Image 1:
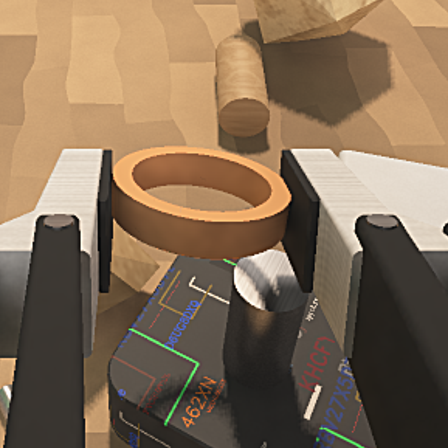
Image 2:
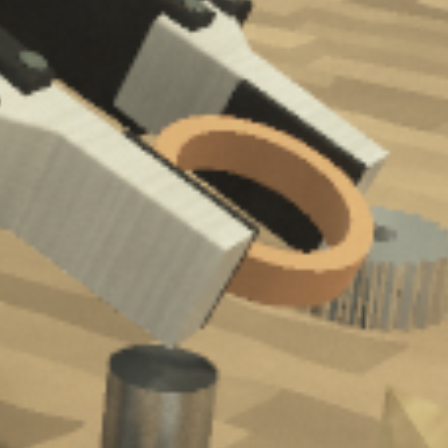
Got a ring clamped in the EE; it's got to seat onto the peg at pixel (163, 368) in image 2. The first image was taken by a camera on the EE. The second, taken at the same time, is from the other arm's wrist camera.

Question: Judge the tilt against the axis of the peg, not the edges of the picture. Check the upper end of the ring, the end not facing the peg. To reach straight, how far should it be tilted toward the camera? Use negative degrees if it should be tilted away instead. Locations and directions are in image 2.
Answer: -14°
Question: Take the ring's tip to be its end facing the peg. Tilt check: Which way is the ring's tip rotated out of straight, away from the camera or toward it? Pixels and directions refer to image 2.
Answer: The tip is rotated 14° away from the camera.
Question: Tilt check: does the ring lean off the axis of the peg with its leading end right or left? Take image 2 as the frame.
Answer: left
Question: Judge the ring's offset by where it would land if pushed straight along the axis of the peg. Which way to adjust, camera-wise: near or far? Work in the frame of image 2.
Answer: Near.
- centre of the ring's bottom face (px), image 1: (196, 214)
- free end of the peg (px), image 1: (272, 279)
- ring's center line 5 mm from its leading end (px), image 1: (199, 192)
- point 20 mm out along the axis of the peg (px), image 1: (284, 218)
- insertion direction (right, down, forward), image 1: [0.00, 0.78, 0.63]
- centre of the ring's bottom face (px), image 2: (244, 228)
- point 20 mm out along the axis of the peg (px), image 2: (176, 245)
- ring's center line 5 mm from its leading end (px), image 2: (256, 203)
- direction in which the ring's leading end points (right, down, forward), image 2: [-0.28, 0.76, 0.58]
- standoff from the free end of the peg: 18.5 mm
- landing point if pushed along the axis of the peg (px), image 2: (231, 337)
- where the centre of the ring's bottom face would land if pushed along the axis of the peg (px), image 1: (192, 270)
